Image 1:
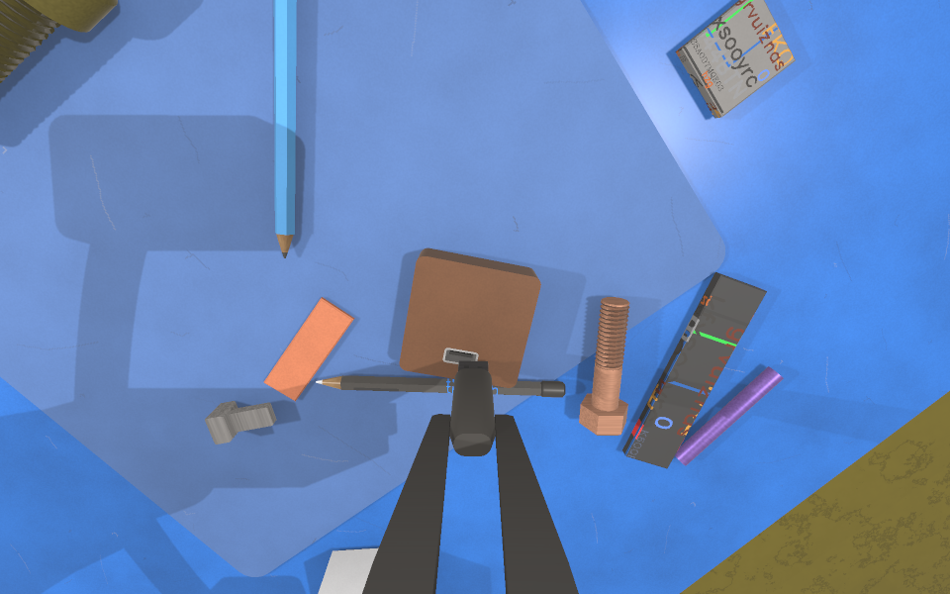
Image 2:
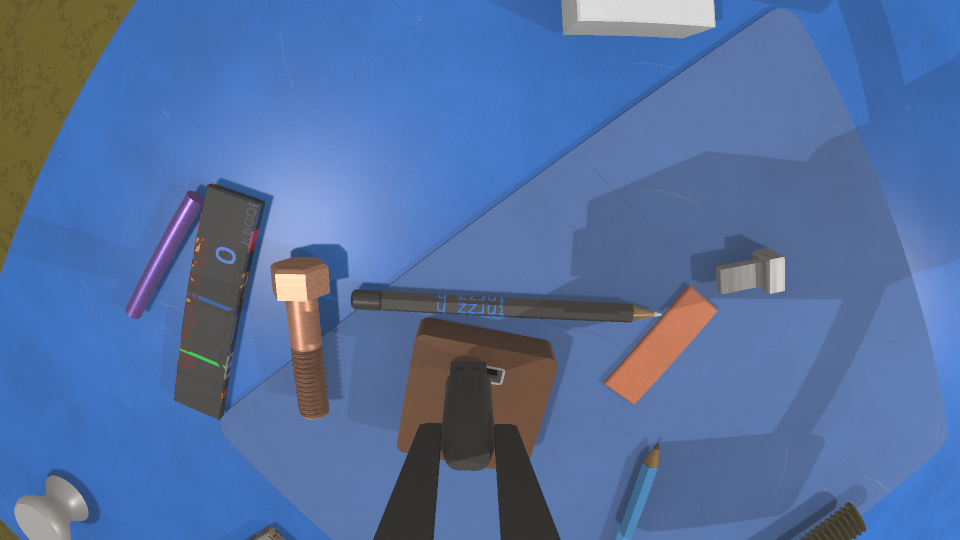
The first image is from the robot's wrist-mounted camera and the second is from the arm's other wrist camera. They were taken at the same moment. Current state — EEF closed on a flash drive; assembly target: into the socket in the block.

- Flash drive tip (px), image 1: [473, 365]
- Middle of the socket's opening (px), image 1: [460, 357]
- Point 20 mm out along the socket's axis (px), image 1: [460, 380]
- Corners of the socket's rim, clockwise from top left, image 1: [446, 349], [476, 354], [474, 365], [444, 360]
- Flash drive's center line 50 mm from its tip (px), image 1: [472, 439]
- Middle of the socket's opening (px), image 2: [483, 373]
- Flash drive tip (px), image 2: [468, 367]
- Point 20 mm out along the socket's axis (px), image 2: [483, 403]
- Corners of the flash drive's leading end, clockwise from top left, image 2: [450, 360], [486, 361], [486, 373], [450, 372]
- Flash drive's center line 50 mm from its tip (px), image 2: [467, 452]
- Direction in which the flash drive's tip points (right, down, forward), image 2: [-0.01, -0.29, 0.96]
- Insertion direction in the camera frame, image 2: [0.01, -0.29, 0.96]
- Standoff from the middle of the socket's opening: 1 mm
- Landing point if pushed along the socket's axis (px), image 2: [468, 365]
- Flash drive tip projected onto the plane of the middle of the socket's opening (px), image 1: [473, 364]

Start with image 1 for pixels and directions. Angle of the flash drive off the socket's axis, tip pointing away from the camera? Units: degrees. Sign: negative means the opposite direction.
0

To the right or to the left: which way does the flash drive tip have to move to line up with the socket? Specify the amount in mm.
Left, 5 mm

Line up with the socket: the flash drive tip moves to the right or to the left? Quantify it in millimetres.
Left, 5 mm

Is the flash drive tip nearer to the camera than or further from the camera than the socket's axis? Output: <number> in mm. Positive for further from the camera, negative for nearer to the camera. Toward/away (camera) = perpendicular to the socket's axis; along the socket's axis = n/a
3

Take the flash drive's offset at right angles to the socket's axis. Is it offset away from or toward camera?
Away

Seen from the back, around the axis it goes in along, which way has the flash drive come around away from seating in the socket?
Counterclockwise

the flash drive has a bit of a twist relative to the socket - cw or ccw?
ccw

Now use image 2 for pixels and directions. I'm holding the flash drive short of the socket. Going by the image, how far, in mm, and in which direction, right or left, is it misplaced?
5 mm, left

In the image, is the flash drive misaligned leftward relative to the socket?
Yes

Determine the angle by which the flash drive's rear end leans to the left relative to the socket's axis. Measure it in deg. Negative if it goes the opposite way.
-1
